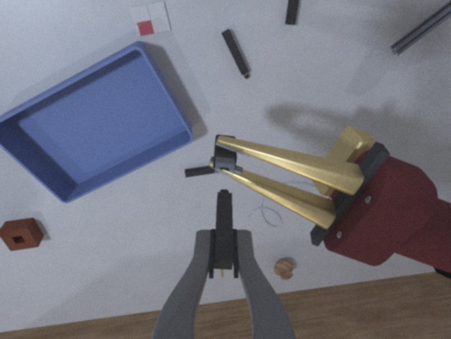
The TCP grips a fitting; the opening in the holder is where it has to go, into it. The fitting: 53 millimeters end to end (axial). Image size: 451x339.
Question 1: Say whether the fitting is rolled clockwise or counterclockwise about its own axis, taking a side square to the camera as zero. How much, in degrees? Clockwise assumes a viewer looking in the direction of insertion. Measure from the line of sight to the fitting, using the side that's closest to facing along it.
Unclear from this view: probably between 30° clockwise and 4° counterclockwise. I'd look again from closer, or from another side.
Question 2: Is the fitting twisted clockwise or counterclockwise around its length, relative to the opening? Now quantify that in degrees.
Can't tell exactly from this view: somewhere between 25° clockwise and 9° counterclockwise. A closer look or another angle would help.
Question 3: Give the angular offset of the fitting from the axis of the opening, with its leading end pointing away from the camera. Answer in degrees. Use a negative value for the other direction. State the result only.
-2
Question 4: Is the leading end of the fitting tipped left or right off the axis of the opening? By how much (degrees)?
0°
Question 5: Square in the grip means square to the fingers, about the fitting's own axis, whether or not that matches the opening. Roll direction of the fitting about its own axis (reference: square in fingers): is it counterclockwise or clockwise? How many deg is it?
Can't tell exactly from this view: probably between 14° clockwise and 20° counterclockwise. I'd look again from closer, or from another side.
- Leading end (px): (224, 190)
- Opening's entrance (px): (224, 169)
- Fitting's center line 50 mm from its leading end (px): (223, 259)
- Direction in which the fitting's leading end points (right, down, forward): [0.00, -0.58, 0.82]
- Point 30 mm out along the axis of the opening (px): (224, 197)
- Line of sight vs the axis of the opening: 32°
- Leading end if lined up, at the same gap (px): (224, 188)
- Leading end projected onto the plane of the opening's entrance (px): (224, 171)
